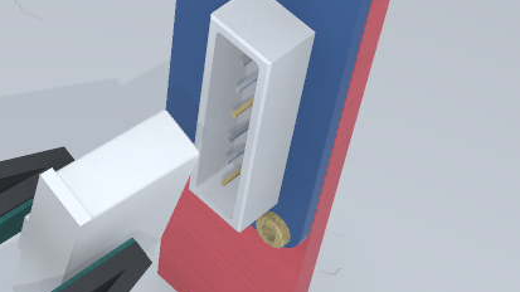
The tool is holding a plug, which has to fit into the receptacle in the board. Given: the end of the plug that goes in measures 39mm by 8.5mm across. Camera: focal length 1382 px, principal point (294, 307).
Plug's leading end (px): (157, 190)
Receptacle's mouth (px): (224, 132)
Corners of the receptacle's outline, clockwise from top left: (216, 30), (259, 65), (231, 221), (195, 189)
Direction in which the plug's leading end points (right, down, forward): [0.74, -0.51, 0.44]
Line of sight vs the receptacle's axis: 60°
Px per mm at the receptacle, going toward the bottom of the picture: 6.4
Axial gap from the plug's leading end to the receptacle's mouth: 14.4 mm
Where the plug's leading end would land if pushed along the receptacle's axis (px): (223, 142)
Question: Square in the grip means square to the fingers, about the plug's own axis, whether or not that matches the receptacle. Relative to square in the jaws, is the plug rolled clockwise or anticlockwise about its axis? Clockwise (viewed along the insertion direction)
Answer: Anticlockwise
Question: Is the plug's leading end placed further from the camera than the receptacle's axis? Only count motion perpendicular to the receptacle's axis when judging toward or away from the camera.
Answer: Yes
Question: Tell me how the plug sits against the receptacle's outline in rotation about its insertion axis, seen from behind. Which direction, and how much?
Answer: Clockwise, 12 degrees
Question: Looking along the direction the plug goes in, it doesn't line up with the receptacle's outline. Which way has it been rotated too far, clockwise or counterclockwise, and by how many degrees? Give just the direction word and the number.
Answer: clockwise 12
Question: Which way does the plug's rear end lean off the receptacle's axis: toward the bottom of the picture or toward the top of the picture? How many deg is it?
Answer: 4° up
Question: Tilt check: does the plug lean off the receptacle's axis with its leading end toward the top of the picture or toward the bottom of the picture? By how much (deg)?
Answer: 4° down
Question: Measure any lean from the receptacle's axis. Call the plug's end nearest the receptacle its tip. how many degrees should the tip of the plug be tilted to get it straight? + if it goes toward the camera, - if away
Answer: -2°
